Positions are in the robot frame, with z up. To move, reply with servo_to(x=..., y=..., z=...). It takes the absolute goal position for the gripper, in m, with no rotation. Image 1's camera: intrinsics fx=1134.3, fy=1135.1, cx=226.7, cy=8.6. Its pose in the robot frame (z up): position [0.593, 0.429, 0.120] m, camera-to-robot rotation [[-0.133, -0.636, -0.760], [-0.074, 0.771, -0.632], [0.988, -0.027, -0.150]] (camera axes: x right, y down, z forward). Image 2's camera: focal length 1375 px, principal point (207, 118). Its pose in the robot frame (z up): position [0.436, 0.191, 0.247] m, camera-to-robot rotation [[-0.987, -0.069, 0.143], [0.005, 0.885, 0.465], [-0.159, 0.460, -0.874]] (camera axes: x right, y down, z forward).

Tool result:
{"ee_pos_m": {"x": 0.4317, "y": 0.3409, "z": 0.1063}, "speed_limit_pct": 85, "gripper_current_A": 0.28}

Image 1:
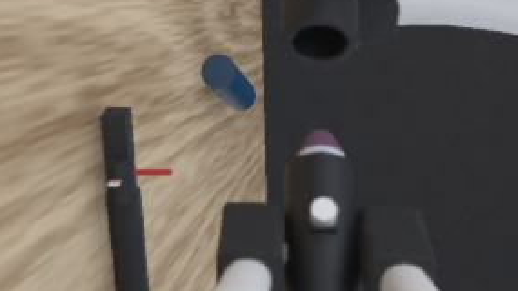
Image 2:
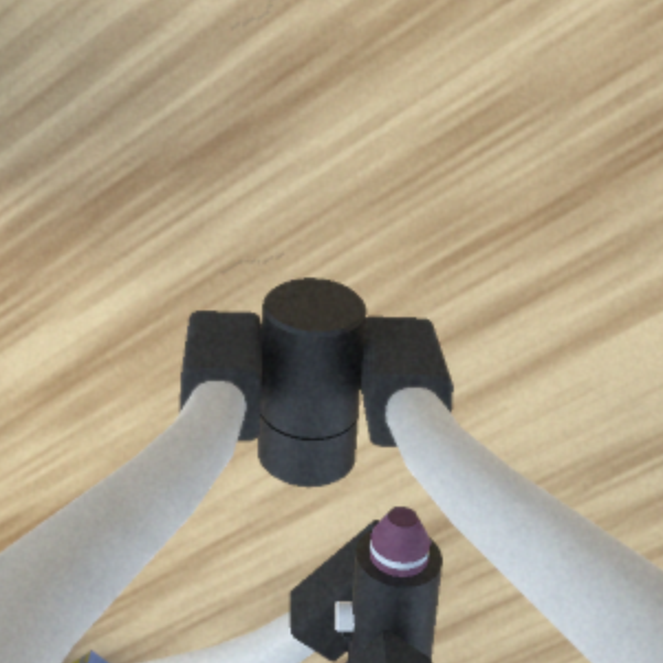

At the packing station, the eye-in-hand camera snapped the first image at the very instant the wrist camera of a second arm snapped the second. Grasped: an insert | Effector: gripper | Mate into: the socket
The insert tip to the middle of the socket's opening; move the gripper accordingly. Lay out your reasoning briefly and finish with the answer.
Now at {"x": 0.4317, "y": 0.3409, "z": 0.1063}
Move by {"x": 0.0132, "y": -0.0093, "z": 0.0006}
x: 0.4317 + 0.0132 = 0.4449
y: 0.3409 - 0.0093 = 0.3316
z: 0.1063 + 0.0006 = 0.1069
So: servo_to(x=0.4449, y=0.3316, z=0.1069)
